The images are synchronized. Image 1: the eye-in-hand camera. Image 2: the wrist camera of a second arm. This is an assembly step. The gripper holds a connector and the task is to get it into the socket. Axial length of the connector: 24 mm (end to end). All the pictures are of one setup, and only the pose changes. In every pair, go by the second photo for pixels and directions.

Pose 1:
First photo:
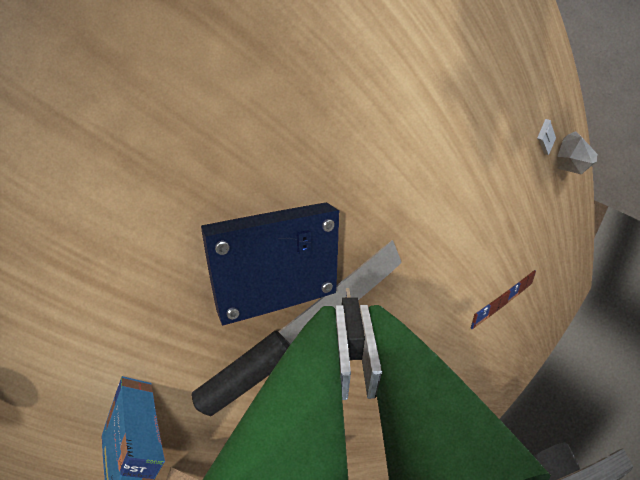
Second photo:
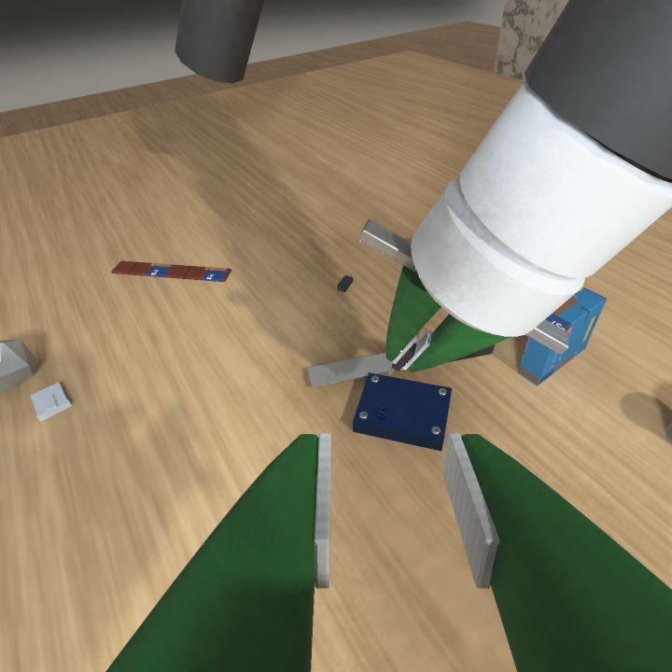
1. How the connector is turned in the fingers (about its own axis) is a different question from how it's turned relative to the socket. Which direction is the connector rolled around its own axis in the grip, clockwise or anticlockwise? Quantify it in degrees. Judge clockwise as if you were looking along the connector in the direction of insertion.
0 deg
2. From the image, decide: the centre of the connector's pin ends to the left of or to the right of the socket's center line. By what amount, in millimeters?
3.2 mm right
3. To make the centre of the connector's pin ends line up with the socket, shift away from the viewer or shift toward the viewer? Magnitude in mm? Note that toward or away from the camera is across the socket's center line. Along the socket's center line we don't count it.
0.6 mm away

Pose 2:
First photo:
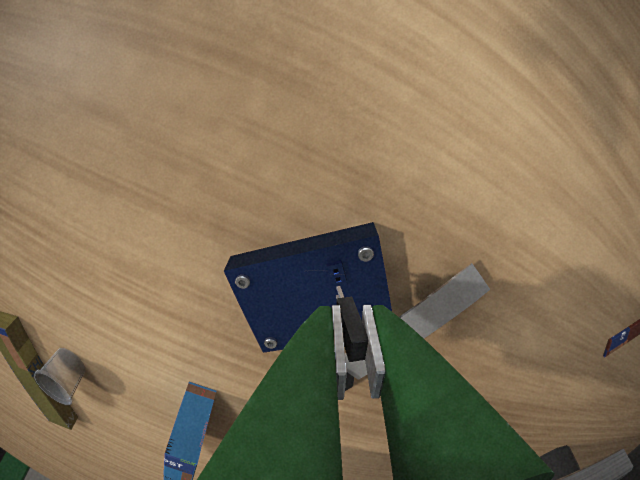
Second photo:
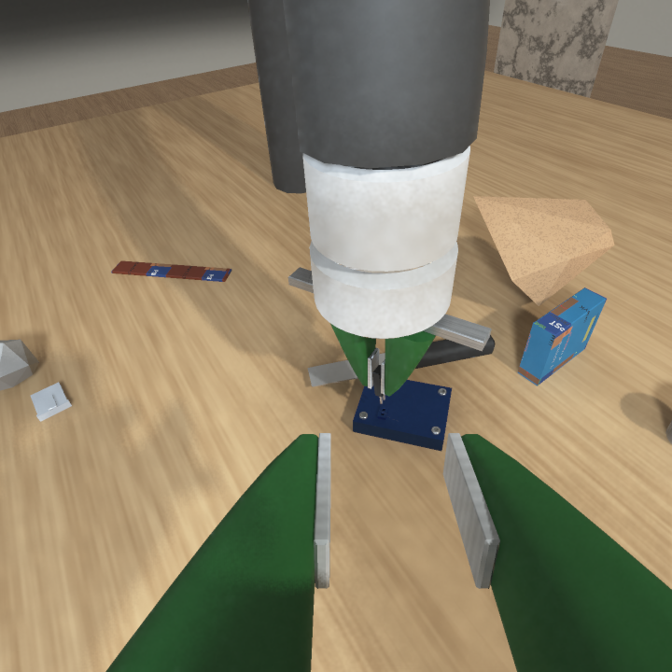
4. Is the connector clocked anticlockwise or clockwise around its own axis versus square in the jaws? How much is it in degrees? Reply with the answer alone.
0 deg
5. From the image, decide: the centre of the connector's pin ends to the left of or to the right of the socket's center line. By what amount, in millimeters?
0.3 mm left
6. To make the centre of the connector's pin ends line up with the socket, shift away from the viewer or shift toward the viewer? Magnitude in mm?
1.6 mm away

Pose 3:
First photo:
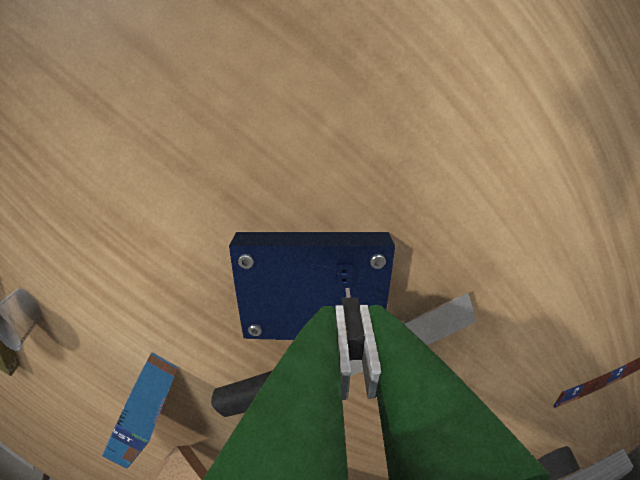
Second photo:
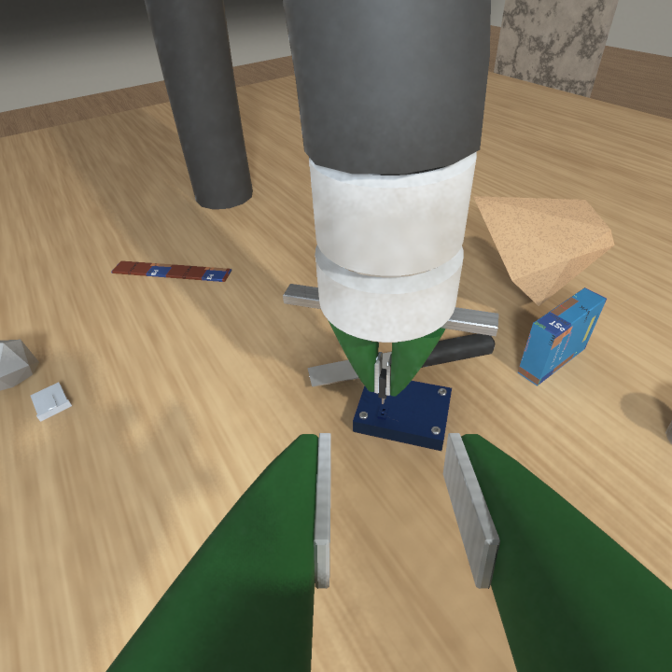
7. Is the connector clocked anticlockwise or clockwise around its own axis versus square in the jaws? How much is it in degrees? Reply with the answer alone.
0 deg
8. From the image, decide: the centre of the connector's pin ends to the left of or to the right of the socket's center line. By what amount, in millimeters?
0.0 mm
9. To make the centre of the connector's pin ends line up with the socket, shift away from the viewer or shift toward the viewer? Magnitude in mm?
0.0 mm

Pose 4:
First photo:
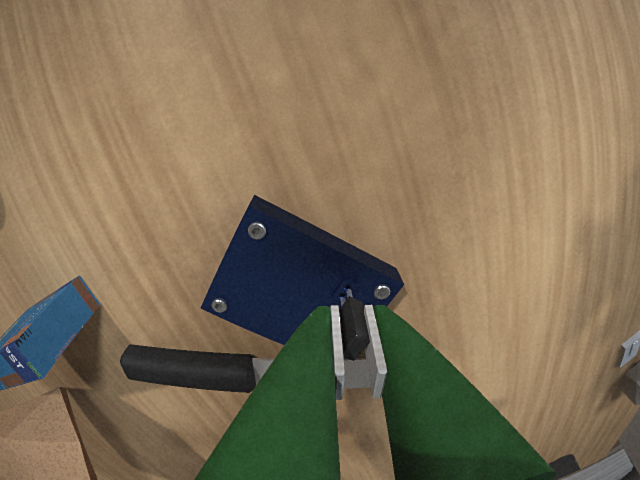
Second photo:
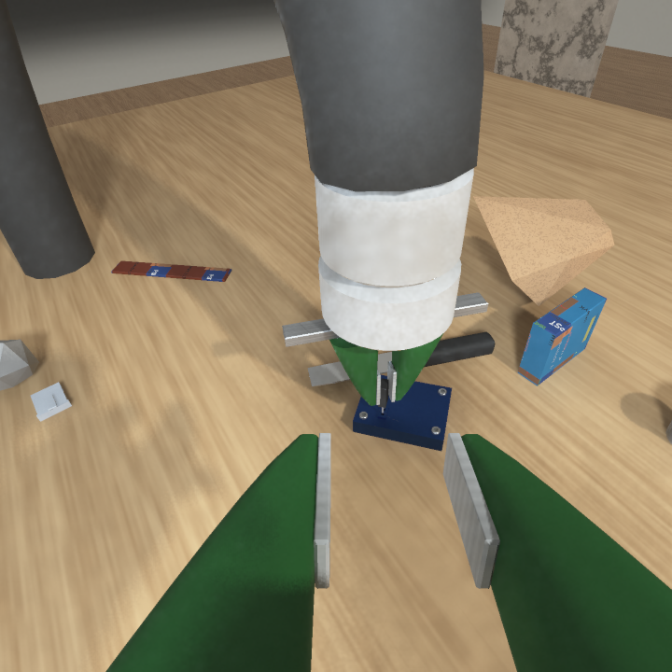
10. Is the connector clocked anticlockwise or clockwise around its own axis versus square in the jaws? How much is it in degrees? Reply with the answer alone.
29 deg clockwise
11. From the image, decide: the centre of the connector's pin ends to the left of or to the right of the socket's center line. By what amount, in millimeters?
0.0 mm
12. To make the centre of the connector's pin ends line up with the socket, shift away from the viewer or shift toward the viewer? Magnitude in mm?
0.0 mm
